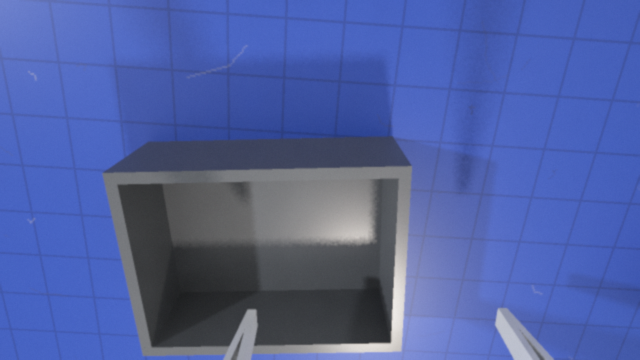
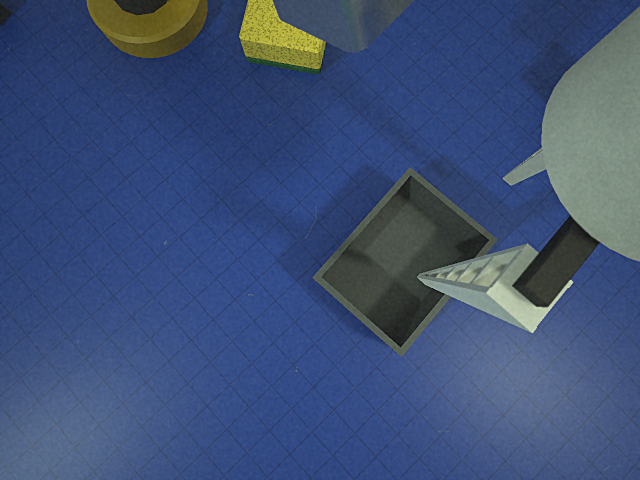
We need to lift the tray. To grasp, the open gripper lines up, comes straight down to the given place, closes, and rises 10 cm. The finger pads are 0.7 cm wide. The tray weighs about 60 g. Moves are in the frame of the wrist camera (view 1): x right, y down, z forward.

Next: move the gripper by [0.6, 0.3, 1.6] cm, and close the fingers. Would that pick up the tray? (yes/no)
yes

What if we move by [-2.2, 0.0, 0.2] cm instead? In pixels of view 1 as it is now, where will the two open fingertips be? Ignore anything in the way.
[194, 316] and [430, 314]

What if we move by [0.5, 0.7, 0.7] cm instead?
[272, 332] and [501, 330]

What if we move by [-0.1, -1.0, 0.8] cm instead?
[257, 283] and [483, 282]
